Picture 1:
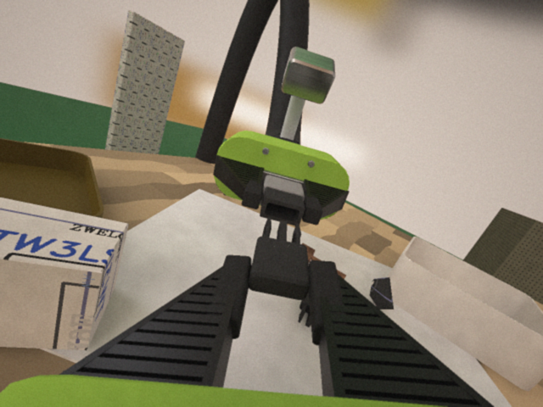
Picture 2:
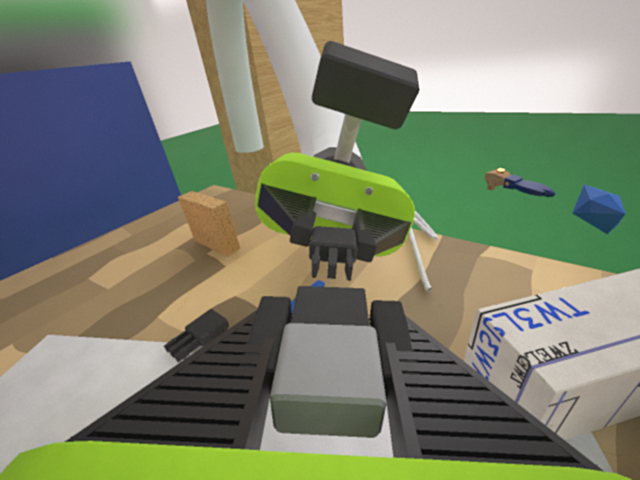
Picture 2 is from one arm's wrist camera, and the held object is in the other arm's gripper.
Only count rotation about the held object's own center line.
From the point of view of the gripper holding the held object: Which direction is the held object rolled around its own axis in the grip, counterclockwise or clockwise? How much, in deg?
clockwise, 10°
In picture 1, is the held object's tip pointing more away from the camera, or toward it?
away
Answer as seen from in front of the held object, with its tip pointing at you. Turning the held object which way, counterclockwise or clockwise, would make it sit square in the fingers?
clockwise
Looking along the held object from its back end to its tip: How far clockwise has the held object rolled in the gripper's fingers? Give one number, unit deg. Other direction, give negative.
10
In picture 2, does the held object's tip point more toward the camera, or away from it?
toward
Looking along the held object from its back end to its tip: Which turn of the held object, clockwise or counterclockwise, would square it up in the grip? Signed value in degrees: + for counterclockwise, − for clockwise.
10
